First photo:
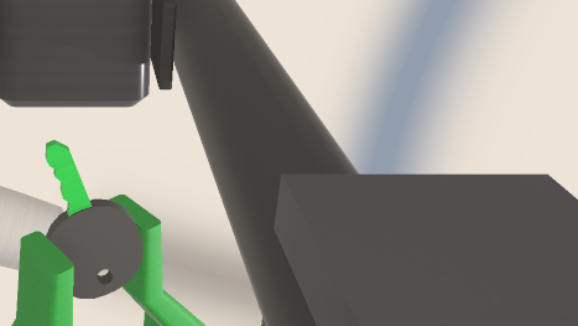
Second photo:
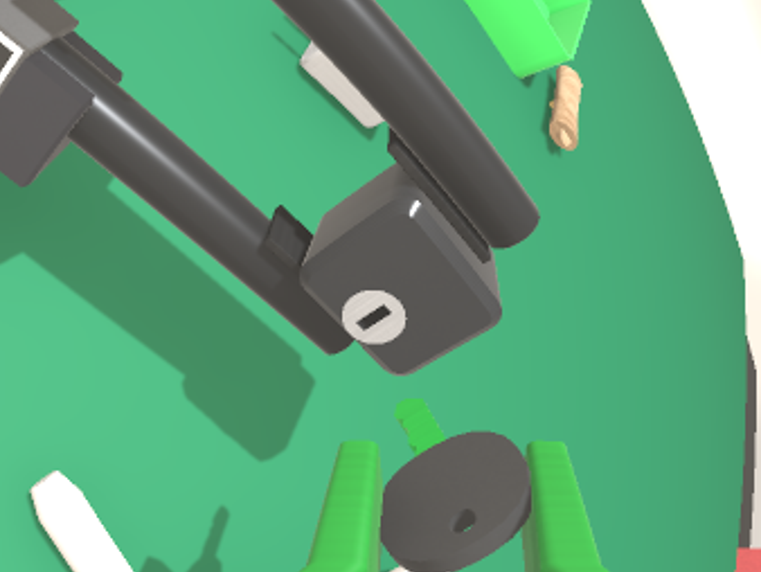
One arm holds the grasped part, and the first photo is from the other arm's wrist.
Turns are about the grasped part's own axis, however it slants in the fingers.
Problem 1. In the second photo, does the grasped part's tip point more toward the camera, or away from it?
away
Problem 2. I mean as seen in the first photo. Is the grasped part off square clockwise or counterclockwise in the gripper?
clockwise
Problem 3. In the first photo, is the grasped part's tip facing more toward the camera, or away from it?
toward
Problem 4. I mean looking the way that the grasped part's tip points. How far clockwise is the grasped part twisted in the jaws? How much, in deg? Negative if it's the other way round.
-26.4
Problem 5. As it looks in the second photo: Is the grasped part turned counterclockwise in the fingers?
yes
